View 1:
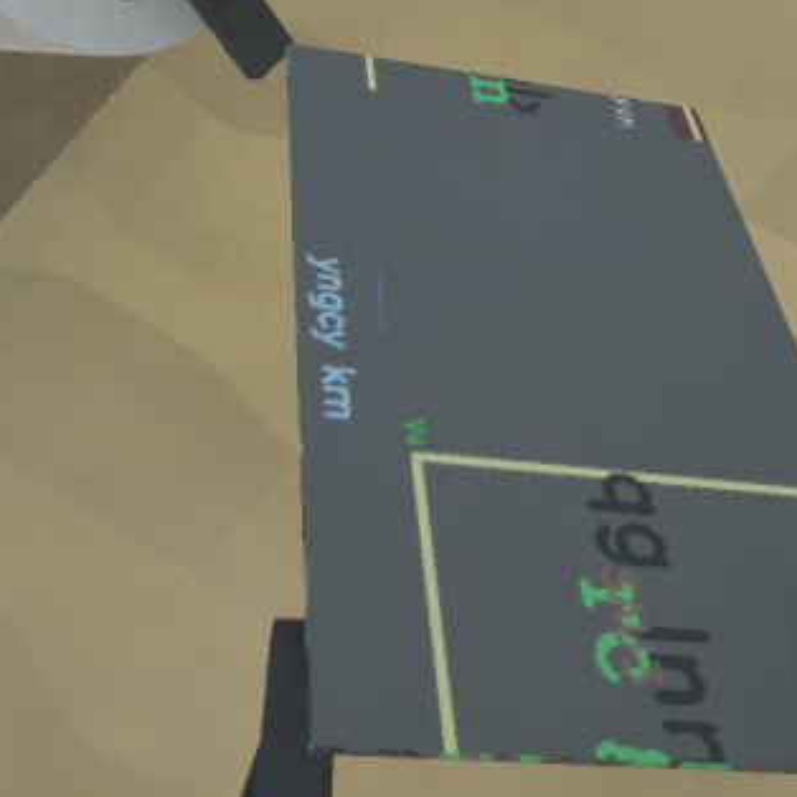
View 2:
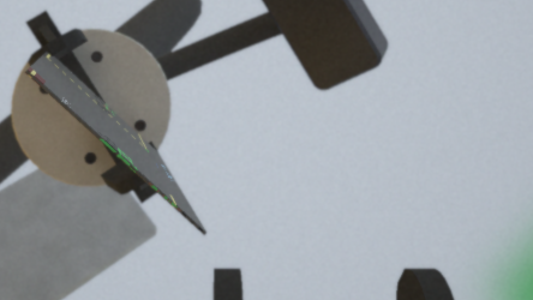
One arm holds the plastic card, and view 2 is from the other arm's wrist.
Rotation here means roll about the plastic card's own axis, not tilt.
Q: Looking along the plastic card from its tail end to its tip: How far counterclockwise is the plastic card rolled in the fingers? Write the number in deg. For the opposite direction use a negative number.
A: -14
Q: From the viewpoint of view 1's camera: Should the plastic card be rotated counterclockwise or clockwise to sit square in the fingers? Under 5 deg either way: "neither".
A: Counterclockwise
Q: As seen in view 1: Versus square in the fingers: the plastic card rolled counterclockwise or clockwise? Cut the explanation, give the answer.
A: Clockwise
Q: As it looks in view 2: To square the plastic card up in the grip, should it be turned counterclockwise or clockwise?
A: Clockwise
